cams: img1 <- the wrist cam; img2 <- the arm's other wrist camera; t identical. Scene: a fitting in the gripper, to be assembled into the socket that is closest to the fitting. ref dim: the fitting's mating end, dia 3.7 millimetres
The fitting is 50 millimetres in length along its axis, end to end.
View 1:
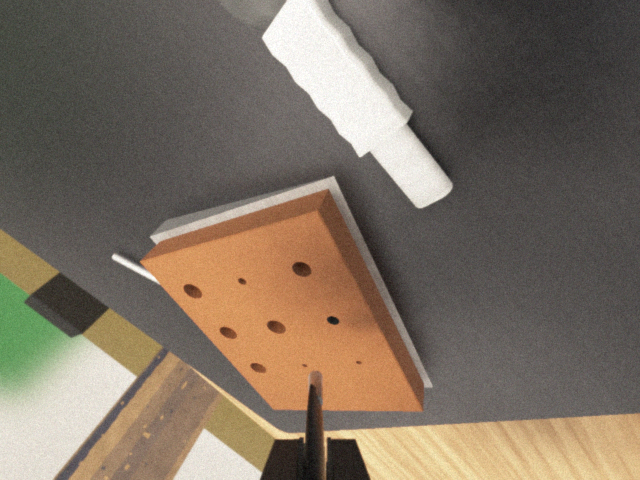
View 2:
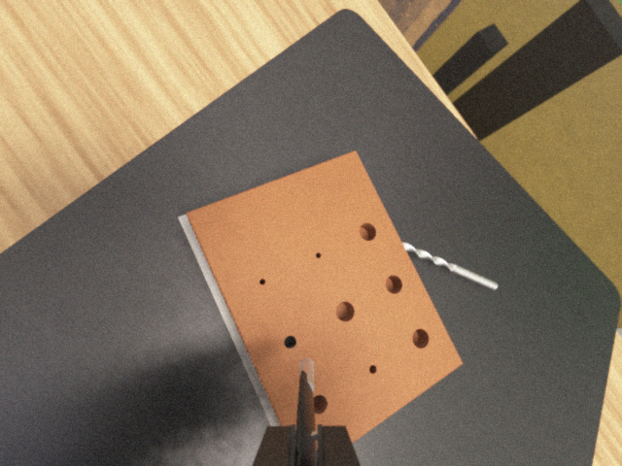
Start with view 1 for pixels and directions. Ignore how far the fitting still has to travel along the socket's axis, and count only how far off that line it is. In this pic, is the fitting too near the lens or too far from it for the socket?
Too near
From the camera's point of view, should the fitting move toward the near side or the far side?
Toward the far side.
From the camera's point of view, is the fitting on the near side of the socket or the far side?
The near side.
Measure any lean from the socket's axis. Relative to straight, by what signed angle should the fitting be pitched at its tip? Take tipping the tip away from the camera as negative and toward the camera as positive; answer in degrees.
+28°
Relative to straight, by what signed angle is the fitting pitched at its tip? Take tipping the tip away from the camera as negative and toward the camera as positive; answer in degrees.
-28°
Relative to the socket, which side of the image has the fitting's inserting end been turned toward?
Left
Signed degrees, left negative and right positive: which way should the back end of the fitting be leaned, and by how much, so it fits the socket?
-9°
